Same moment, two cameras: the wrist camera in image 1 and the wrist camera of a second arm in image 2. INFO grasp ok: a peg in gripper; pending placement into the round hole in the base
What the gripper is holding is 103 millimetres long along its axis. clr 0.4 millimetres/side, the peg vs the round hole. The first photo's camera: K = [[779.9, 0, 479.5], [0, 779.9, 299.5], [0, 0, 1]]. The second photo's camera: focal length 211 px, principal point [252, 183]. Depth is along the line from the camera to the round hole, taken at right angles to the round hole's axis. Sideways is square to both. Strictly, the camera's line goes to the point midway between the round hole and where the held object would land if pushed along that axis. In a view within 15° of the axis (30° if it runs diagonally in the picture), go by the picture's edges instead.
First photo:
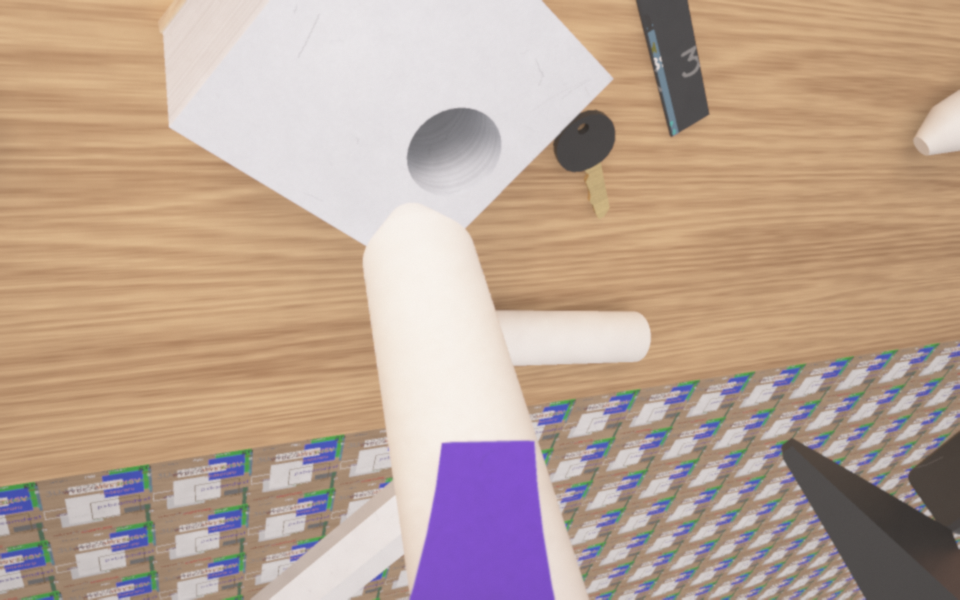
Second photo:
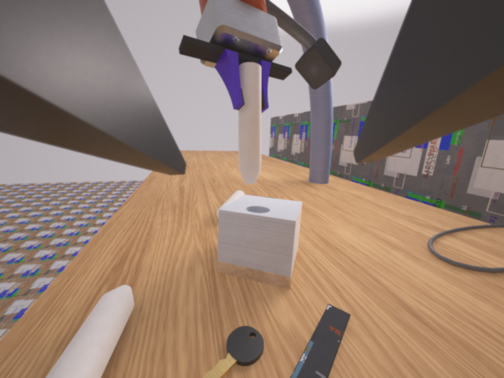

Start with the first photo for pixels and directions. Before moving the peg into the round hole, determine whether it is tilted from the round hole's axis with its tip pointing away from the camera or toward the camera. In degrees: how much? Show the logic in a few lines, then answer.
Tip at [410, 221]
50 mm back along its center line: [455, 414]
If it were straight, that would be at [494, 407]
The difference has a component of 9.6 px toward the camera
At about 4.22 px/mm, that's 9.6 / 4.22 = 2.3 mm
Its back end leans asin(2.3 / 50) = 3° that way, so its tip points away from the camera
Final answer: Away, 3 degrees
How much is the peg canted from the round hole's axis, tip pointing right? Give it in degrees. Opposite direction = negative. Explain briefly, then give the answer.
Tip at [410, 221]
50 mm back along its center line: [455, 414]
If it were straight, that would be at [494, 407]
The difference has a component of 37.1 px left
At about 6.7 px/mm, that's 37.1 / 6.7 = 5.5 mm
Its back end leans asin(5.5 / 50) = 6° that way, so its tip points right
Final answer: +6
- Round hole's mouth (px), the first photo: [454, 153]
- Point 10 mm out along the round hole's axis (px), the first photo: [468, 177]
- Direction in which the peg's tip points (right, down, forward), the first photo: [-0.20, -0.65, 0.74]
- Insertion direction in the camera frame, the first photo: [-0.31, -0.63, 0.71]
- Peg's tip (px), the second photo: [249, 183]
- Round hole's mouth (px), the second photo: [257, 209]
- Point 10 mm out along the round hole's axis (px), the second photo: [258, 198]
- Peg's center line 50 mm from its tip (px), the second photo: [249, 128]
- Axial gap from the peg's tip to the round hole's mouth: 20.5 mm
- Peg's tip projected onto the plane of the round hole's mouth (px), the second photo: [248, 204]
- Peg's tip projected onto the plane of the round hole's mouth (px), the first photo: [386, 168]
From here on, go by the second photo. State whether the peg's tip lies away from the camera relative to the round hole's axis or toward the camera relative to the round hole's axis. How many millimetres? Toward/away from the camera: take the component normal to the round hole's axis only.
Away, 12.8 mm
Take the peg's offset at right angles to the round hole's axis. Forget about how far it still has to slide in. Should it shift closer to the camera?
Yes
